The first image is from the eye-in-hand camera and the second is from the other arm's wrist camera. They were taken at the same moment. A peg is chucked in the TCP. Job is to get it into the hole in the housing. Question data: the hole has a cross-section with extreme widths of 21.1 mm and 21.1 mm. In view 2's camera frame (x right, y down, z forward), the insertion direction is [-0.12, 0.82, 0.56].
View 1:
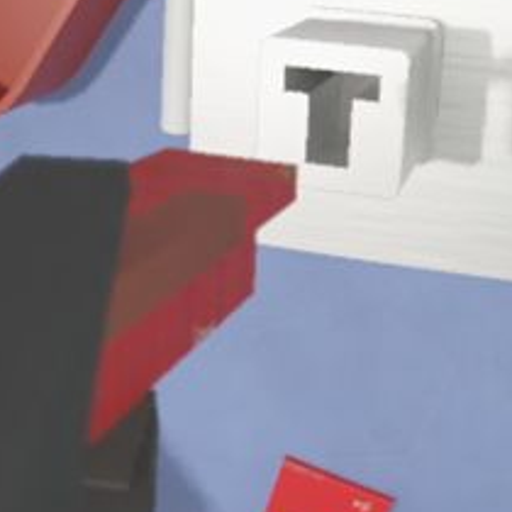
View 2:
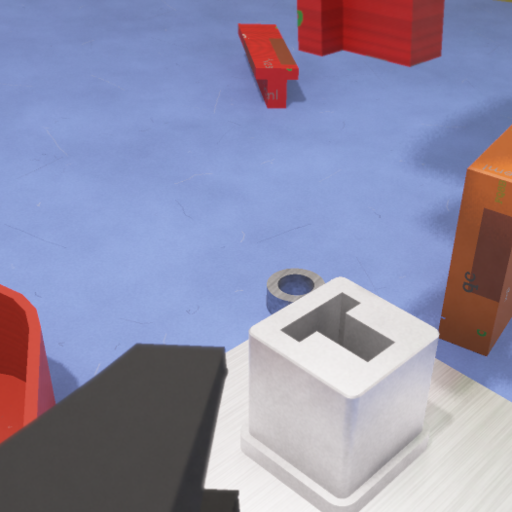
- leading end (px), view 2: (379, 50)
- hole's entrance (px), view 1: (329, 118)
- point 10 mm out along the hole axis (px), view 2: (349, 295)
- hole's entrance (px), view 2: (346, 330)
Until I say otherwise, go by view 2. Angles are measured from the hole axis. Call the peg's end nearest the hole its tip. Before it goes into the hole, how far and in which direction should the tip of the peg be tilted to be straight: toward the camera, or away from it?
3° away from the camera
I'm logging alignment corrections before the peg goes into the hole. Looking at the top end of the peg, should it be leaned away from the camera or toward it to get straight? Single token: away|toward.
toward
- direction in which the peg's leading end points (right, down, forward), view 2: [-0.04, 0.85, 0.52]
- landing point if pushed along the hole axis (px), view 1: (334, 122)
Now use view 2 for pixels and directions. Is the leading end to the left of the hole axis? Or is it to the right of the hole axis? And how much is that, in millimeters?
right, 1.4 mm
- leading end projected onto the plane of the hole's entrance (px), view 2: (352, 329)
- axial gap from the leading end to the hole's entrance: 64.5 mm
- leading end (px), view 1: (228, 222)
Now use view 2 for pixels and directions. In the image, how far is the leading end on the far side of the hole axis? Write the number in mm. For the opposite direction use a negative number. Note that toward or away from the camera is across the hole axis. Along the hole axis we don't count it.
0.5
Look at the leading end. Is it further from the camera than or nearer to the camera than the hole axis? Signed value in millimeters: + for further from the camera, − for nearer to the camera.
0.5
